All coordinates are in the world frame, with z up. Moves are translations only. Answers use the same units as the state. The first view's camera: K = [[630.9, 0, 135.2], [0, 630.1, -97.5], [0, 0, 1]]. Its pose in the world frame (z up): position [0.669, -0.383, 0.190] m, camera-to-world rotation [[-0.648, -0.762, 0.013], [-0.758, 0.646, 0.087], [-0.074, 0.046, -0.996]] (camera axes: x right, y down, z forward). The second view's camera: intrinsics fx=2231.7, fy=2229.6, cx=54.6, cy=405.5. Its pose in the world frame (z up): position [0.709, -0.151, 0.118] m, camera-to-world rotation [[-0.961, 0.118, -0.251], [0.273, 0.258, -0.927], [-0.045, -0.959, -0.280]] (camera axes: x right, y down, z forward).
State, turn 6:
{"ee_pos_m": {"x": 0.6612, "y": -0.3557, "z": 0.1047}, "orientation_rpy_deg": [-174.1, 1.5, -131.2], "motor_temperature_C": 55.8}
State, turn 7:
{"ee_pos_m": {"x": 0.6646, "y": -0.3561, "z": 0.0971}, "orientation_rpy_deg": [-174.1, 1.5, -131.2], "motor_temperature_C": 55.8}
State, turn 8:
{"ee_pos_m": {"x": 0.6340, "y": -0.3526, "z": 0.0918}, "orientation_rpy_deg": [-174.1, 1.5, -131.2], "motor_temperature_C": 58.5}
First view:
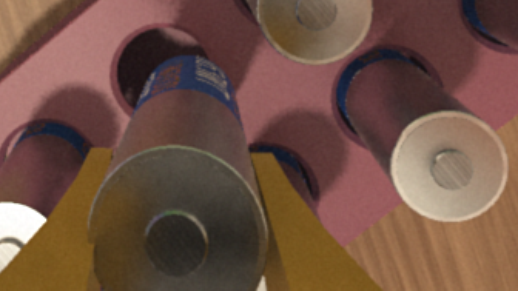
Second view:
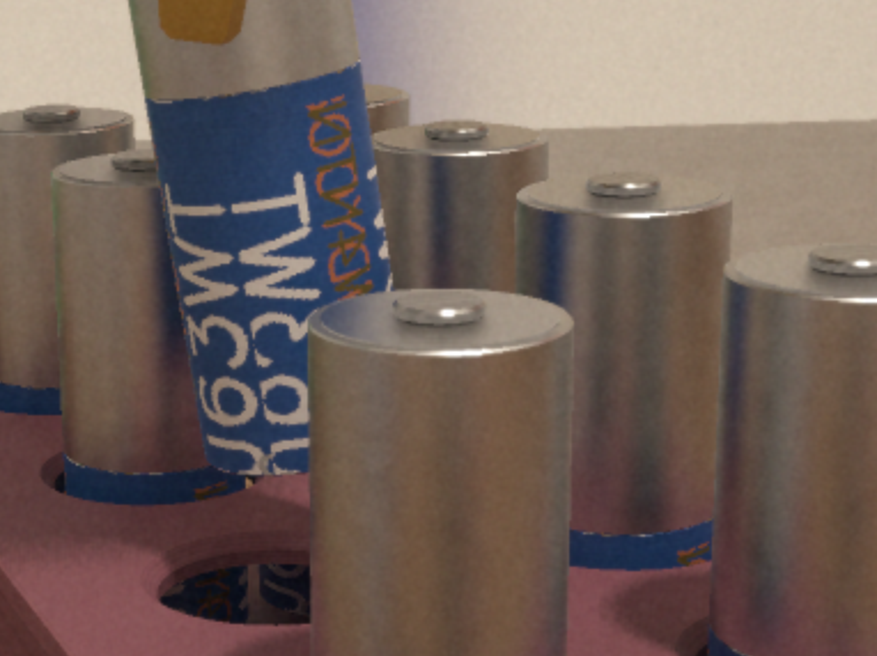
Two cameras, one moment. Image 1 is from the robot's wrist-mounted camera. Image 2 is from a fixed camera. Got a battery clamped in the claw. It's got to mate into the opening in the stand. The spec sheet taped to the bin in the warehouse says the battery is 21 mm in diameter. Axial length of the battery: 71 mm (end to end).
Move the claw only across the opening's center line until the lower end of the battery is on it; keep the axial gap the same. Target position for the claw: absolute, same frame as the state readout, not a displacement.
{"x": 0.6394, "y": -0.3491, "z": 0.0918}
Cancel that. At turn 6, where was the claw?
{"x": 0.6612, "y": -0.3557, "z": 0.1047}
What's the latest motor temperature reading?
58.5 C
